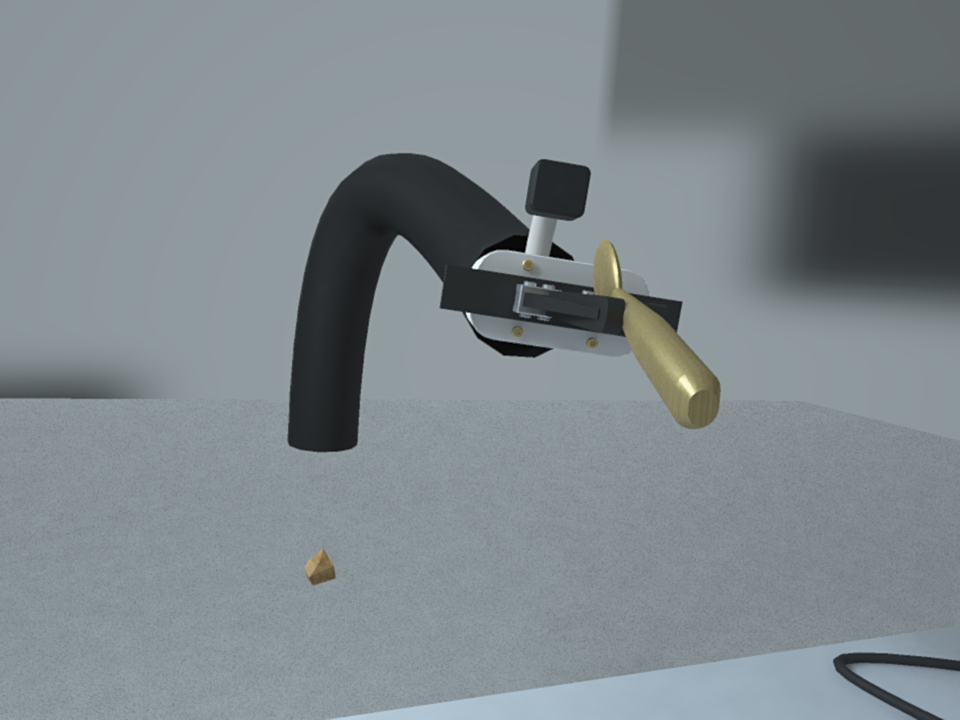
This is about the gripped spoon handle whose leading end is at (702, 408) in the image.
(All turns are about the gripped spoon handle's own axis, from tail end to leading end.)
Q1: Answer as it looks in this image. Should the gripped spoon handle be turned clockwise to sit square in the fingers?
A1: Yes
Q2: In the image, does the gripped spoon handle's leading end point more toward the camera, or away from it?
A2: Toward
